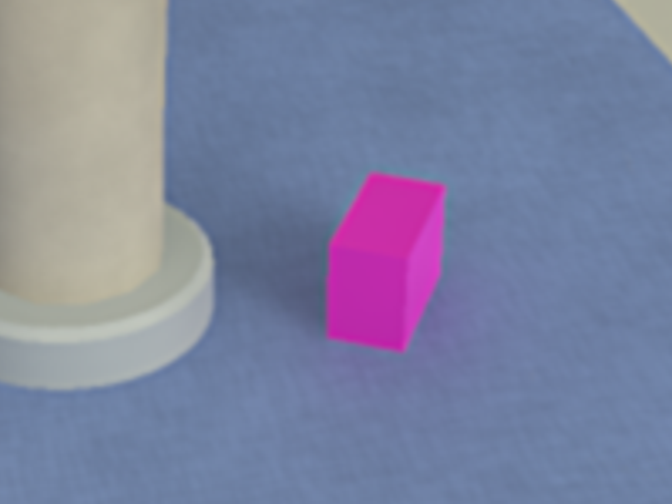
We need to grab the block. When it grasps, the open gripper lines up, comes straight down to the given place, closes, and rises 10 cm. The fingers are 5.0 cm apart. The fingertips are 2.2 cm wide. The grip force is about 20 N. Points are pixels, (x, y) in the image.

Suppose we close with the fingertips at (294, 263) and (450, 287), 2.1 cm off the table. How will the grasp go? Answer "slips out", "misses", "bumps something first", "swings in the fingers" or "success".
success
